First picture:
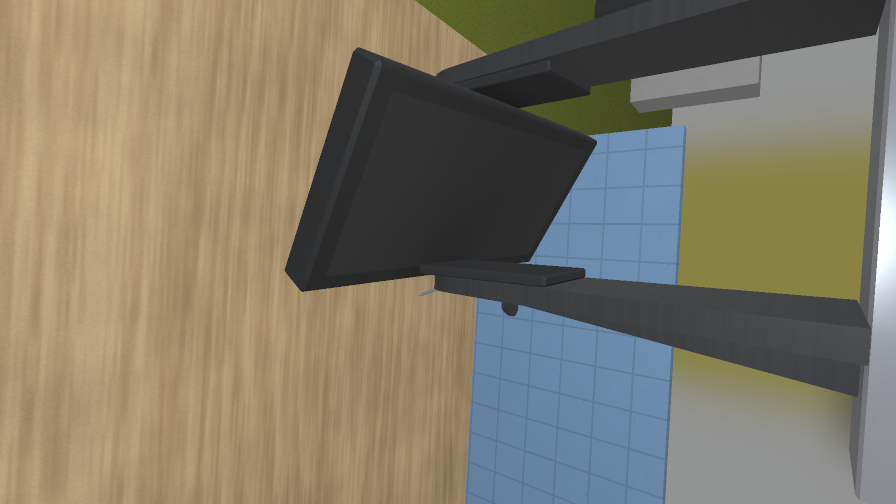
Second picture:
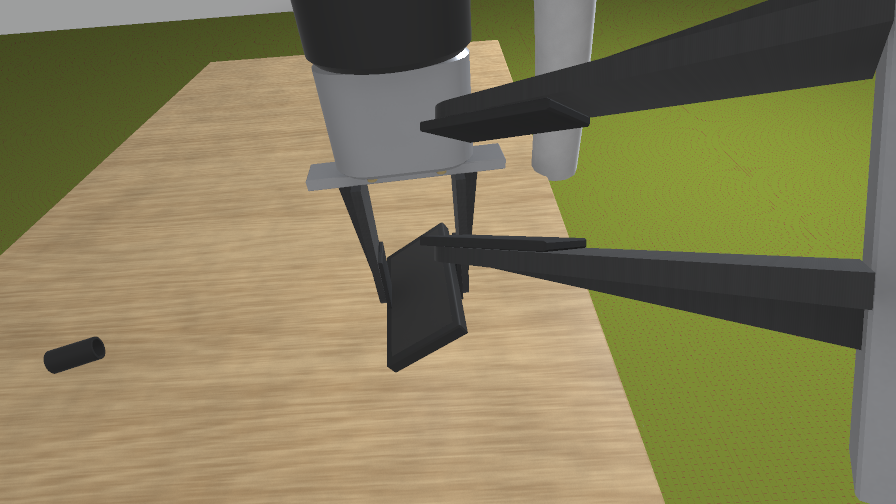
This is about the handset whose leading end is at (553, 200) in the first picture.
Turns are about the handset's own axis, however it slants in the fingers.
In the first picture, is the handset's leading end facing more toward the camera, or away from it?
away
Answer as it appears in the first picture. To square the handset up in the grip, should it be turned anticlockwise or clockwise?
anticlockwise
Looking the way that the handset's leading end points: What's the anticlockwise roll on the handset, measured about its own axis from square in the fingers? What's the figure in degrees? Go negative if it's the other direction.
-31
